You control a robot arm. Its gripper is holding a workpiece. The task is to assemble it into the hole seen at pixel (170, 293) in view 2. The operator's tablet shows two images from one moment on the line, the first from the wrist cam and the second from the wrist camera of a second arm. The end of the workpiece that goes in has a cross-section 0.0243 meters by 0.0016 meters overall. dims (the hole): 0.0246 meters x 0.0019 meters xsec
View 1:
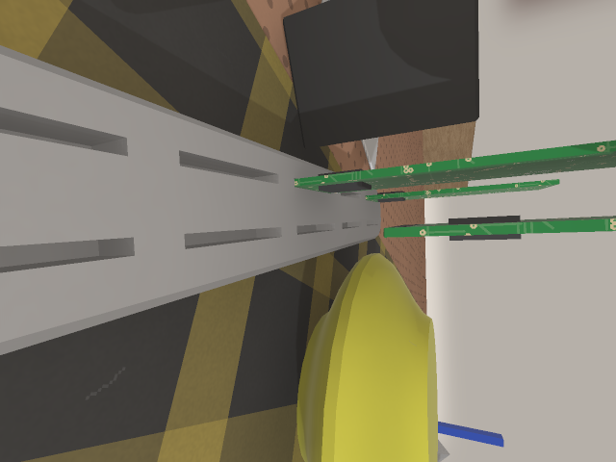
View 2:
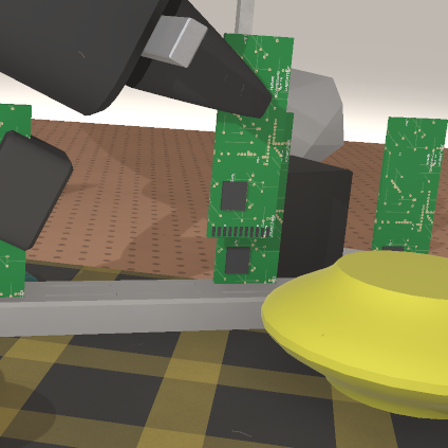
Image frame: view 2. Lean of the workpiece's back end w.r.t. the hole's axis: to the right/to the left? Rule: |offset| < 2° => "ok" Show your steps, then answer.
Tip at (239, 237)
50 mm back along its center line: (253, 92)
If it were straight, that would be at (253, 92)
The difference has a component of 0.0 px to the right
At about 3.0 px/mm, that's 0.0 / 3.0 = 0.0 mm
Its back end leans asin(0.0 / 50) = 0° that way
Final answer: ok
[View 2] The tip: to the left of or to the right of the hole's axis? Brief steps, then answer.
Tip at (239, 237), hole at (170, 293)
Gap along the axis ≈ 20.2 mm
Pushed straight in, it lands at (234, 292)
Its miss has a component of 63.4 px to the right
Scale that way ≈ 2.87 px/mm
Offset = 63.4 / 2.87 = 22.1 mm
Final answer: Right
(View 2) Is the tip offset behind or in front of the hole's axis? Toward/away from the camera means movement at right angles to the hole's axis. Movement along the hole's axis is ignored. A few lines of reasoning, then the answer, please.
View 2: tip at (239, 237), hole at (170, 293)
View 1: tip at (394, 230), hole at (244, 235)
Let g be the gap along the axis, d the offset away from view 2's camera, and s the offset to the right in view 2
s ≈ 22.1 mm
In view 2 it looks 21.1 mm out along the axis: 0.95 g + 0.3 d - 0.01 s = 21.1
In view 1 it looks 0.0 mm across the axis (down is positive): -0.95 d + 0.31 s = 0.0
Solving: g = 20.2 mm, d = 7.2 mm
Final answer: Behind
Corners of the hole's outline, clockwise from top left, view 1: (184, 233), (281, 227), (281, 236), (185, 249)
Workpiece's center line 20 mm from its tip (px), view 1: (511, 225)
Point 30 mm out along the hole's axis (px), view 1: (447, 228)
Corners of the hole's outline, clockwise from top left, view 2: (135, 293), (203, 291), (205, 293), (137, 294)
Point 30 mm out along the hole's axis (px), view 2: (177, 208)
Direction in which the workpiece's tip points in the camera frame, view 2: [-0.07, 0.97, 0.23]
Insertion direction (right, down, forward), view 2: [-0.07, 0.97, 0.23]
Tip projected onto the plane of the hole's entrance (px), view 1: (305, 233)
